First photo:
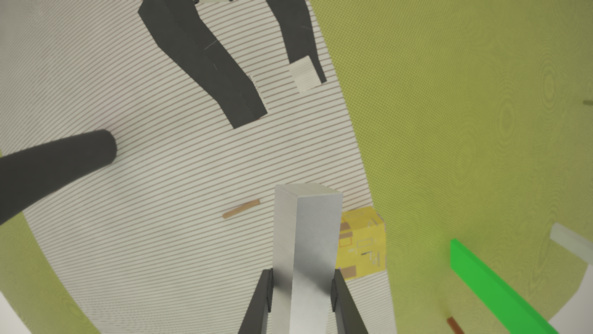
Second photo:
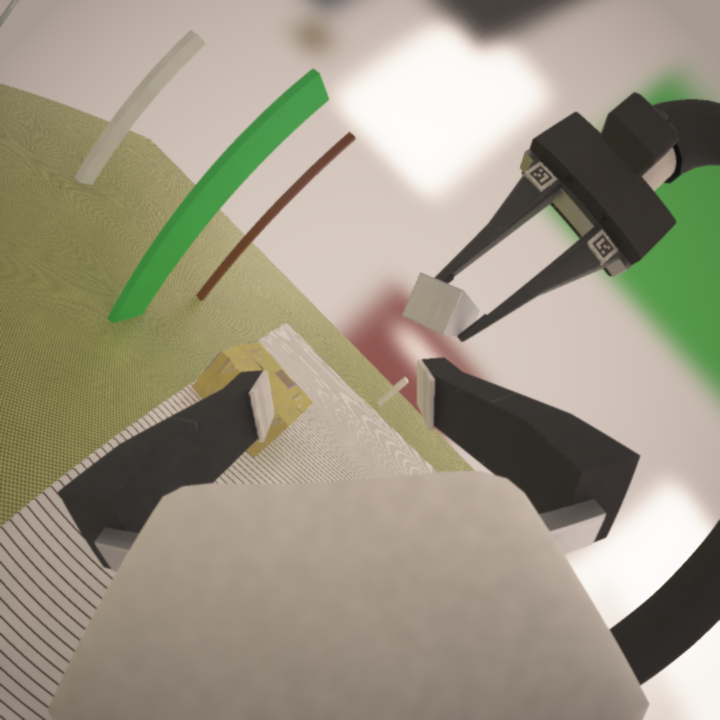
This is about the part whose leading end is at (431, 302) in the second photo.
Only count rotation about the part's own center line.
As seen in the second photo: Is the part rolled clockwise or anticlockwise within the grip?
anticlockwise

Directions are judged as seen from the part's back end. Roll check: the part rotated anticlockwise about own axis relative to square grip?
no

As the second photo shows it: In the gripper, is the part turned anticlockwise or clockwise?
anticlockwise

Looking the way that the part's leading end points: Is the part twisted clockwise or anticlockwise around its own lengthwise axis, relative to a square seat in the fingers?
clockwise

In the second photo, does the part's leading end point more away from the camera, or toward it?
toward
